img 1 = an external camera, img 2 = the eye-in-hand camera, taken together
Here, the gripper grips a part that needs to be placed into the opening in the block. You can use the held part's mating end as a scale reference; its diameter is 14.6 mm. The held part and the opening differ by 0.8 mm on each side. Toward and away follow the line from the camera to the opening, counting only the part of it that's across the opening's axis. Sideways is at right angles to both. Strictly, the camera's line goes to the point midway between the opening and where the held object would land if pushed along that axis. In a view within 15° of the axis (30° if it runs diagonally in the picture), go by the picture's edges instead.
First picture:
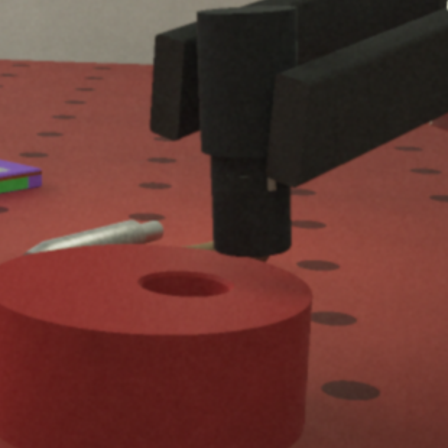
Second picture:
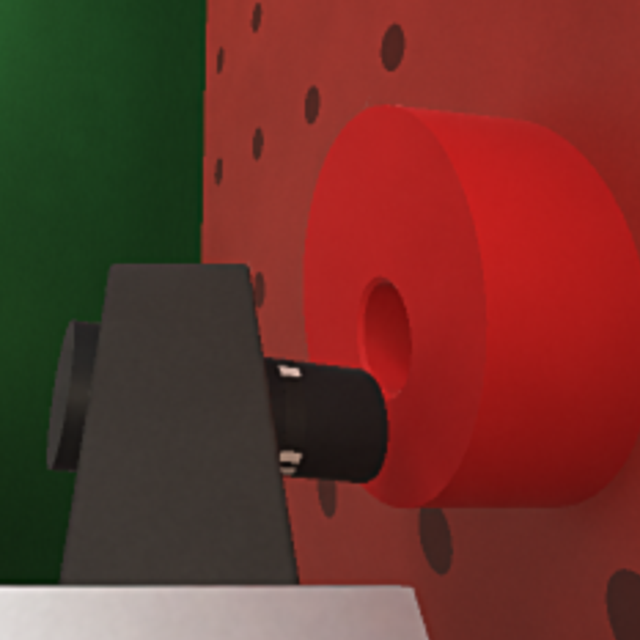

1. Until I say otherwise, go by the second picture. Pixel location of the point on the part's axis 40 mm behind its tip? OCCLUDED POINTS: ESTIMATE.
[91, 395]
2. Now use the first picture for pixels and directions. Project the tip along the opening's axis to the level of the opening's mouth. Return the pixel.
[250, 280]
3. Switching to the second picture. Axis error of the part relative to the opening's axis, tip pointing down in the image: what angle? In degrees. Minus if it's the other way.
4.3
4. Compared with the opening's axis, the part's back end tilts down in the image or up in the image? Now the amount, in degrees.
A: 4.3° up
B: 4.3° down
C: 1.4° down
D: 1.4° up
A
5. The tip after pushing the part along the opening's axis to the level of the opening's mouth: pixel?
[403, 425]
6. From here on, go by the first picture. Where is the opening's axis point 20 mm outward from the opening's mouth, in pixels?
[190, 177]
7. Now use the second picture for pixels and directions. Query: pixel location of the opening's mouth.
[382, 336]
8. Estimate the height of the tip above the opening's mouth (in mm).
6 mm
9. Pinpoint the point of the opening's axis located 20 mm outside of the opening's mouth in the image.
[261, 331]
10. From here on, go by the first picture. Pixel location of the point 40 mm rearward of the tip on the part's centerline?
[246, 32]
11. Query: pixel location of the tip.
[252, 248]
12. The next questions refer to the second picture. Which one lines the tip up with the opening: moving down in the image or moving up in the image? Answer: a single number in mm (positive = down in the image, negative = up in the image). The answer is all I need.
-12
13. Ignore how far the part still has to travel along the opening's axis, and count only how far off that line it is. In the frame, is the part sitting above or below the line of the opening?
Below
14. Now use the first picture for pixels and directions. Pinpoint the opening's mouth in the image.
[185, 283]
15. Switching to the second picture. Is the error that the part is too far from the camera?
No
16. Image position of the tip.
[364, 424]
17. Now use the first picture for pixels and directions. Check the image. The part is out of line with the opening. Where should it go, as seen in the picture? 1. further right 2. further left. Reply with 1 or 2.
2
